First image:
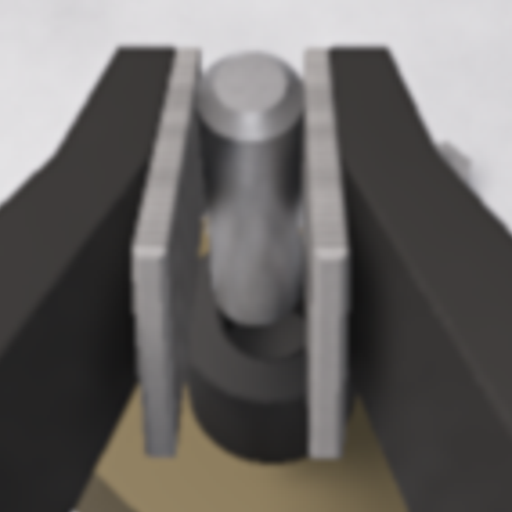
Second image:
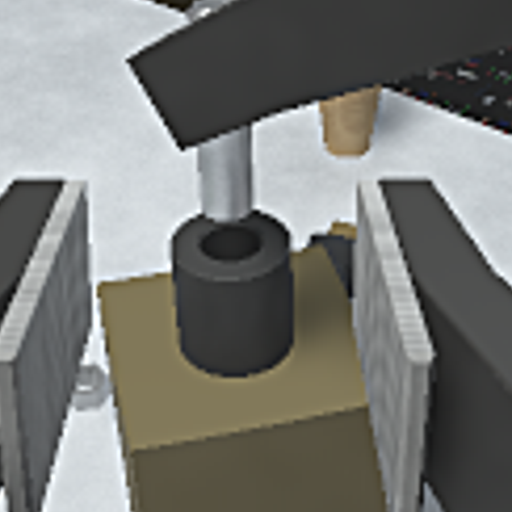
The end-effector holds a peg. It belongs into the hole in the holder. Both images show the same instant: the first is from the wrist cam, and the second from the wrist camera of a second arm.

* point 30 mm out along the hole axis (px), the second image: (222, 97)
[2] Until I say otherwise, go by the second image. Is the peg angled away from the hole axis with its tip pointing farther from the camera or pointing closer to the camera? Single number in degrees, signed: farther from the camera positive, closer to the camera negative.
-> 0
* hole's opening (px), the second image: (230, 241)
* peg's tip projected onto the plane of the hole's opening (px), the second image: (230, 246)
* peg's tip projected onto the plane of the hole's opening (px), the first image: (258, 319)
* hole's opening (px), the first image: (270, 312)
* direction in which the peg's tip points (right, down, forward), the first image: [0.00, 0.66, 0.75]
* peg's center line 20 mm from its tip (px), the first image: (254, 204)
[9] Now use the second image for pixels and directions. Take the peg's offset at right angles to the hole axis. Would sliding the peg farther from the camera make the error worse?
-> No
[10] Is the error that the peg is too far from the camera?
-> No
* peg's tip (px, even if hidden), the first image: (257, 292)
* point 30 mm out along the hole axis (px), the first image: (268, 184)
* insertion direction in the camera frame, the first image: [0.00, 0.65, 0.76]
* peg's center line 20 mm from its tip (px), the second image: (222, 116)
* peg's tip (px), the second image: (228, 213)
